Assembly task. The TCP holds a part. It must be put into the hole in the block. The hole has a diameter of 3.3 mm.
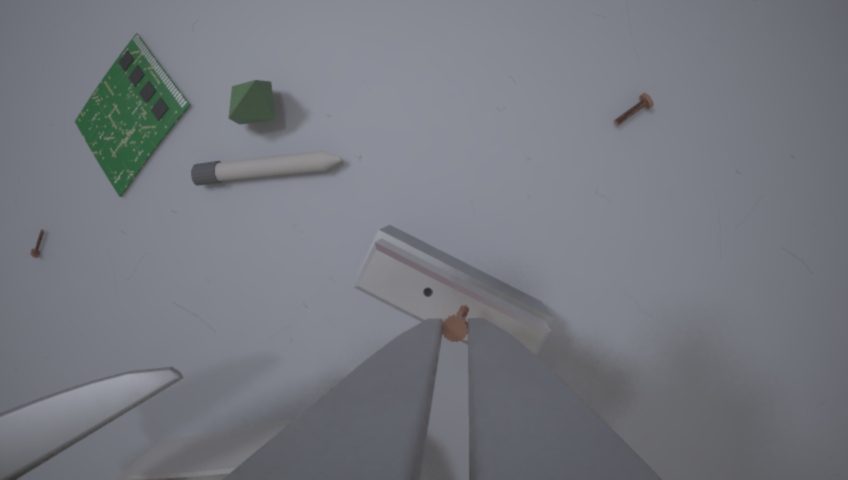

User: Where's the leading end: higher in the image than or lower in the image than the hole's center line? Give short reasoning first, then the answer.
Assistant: Leading end at (464, 309), hole at (427, 292)
Gap along the axis ≈ 13.6 mm
Pushed straight in, it lands at (464, 298)
Its miss has a component of 6.0 px down in the image
Scale that way ≈ 2.86 px/mm
Offset = 6.0 / 2.86 = 2.1 mm
Answer: Lower

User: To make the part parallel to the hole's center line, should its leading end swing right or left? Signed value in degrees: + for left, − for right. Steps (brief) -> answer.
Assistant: Leading end at (464, 309)
10 mm back along its center line: (459, 318)
If it were straight, that would be at (464, 318)
The difference has a component of 4.7 px left
At about 3.49 px/mm, that's 4.7 / 3.49 = 1.3 mm
Its tail end leans asin(1.3 / 10) = 7° that way, so its leading end points right
Answer: 7

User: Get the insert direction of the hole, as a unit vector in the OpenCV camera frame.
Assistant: [0.09, -0.11, 0.99]

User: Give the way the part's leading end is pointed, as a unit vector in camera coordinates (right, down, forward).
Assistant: [0.22, -0.12, 0.97]

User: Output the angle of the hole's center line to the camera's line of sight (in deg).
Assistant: 14°

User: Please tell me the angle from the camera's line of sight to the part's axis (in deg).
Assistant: 18°

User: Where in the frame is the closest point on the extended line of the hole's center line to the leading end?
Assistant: (424, 302)
